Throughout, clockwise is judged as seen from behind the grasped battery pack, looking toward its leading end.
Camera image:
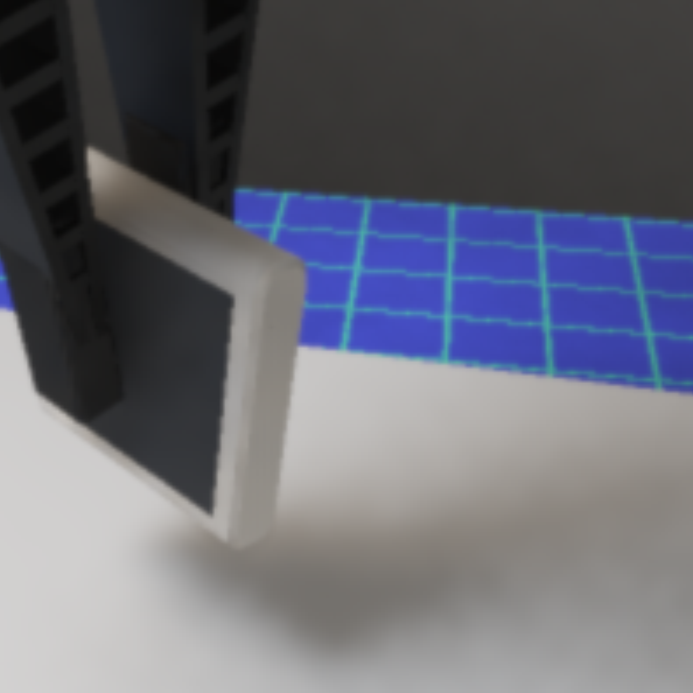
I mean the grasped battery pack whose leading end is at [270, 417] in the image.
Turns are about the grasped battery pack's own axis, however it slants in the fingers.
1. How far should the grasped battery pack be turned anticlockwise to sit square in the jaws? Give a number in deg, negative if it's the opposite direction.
-14.4
